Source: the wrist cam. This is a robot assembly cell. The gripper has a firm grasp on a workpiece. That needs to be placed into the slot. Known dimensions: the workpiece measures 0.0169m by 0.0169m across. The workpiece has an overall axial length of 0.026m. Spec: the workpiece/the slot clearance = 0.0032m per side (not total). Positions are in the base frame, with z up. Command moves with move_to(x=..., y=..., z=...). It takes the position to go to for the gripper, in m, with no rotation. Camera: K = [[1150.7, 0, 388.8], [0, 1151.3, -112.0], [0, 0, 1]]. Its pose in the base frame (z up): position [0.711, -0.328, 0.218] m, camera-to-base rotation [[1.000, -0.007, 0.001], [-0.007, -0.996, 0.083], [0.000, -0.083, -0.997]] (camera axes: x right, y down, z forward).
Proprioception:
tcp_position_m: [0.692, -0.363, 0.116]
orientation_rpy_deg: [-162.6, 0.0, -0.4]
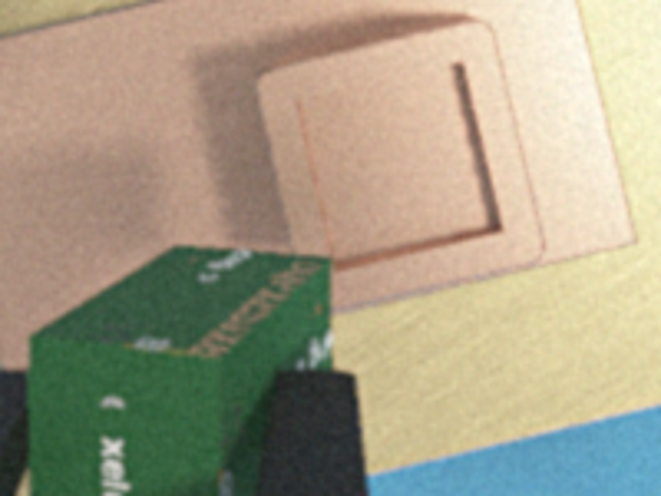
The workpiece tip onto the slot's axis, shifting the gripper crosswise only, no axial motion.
move_to(x=0.707, y=-0.352, z=0.116)
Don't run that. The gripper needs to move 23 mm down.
move_to(x=0.692, y=-0.363, z=0.093)
